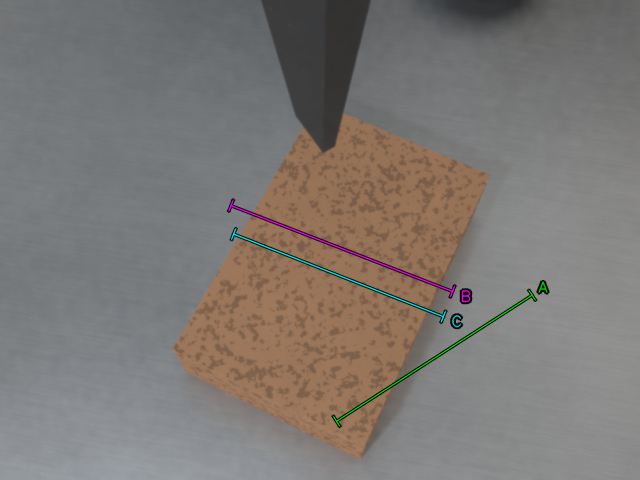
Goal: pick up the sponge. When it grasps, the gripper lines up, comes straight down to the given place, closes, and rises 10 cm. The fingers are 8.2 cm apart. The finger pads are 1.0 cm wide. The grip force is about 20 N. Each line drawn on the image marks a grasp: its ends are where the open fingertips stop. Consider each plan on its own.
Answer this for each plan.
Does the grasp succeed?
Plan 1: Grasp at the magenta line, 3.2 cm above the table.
No
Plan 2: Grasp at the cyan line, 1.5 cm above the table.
Yes
